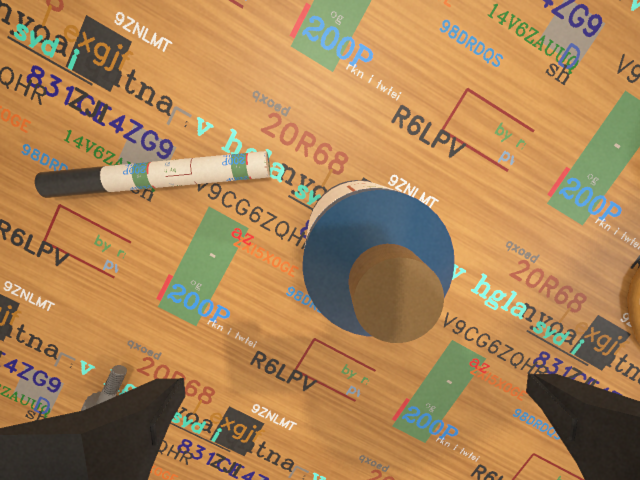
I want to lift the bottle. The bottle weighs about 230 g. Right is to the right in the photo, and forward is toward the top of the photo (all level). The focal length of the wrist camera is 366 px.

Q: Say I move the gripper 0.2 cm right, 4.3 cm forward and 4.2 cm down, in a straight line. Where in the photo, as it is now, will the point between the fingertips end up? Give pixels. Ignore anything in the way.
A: (353, 221)

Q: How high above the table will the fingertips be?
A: 9.8 cm

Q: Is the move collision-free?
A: Yes.
